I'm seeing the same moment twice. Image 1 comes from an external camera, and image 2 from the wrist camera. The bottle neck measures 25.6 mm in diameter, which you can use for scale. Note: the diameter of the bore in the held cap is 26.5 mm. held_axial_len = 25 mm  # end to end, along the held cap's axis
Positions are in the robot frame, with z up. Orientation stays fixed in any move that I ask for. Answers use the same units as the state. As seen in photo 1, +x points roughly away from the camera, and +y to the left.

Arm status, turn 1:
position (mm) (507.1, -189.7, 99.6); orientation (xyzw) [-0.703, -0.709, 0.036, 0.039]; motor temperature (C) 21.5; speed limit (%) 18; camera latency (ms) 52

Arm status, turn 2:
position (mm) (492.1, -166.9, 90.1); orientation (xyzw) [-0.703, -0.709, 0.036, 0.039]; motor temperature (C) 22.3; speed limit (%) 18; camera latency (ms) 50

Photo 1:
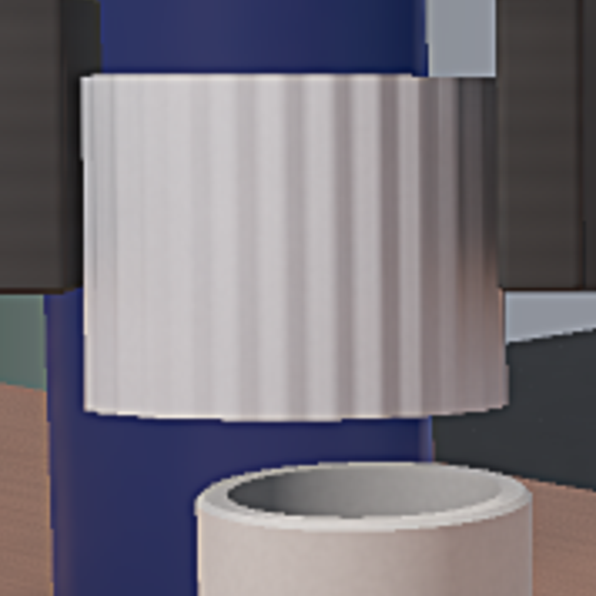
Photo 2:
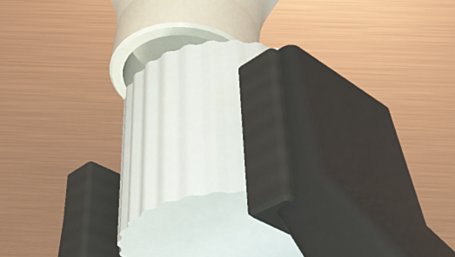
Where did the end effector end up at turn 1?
(507.1, -189.7, 99.6)
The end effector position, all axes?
(492.1, -166.9, 90.1)
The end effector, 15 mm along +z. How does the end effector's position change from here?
(0.0, 0.0, 15.0)
